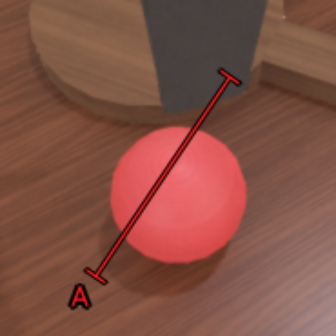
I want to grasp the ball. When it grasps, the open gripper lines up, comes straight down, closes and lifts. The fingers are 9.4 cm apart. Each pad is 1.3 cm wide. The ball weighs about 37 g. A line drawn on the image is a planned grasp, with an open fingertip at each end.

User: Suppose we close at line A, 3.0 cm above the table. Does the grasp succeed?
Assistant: Yes.
